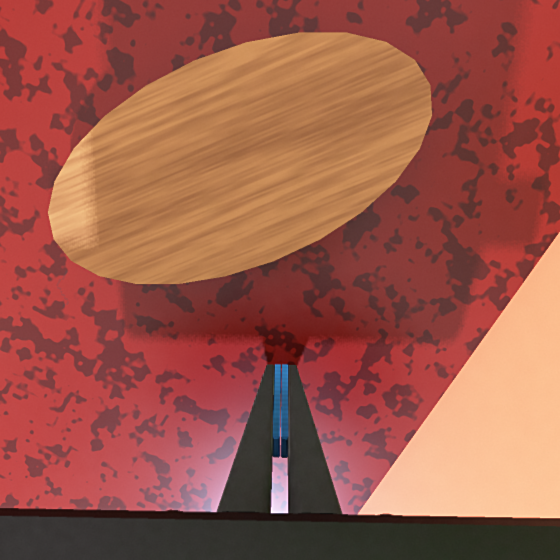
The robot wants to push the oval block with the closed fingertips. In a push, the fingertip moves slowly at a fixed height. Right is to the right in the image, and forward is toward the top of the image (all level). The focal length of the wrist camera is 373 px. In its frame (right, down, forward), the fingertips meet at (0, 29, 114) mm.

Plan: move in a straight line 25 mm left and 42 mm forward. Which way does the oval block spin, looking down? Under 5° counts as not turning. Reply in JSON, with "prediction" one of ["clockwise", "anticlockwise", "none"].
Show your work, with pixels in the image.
The push goes from (281, 373) to (192, 234).
In the image, it goes mostly up.
The center of mass is at (238, 168).
The push's line passes left of the center of mass.
Pushing up, left of the center of mass, turns it clockwise.
Answer: {"prediction": "clockwise"}

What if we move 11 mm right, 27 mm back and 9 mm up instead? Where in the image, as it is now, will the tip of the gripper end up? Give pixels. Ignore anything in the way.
(318, 473)

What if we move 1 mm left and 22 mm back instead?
(276, 438)
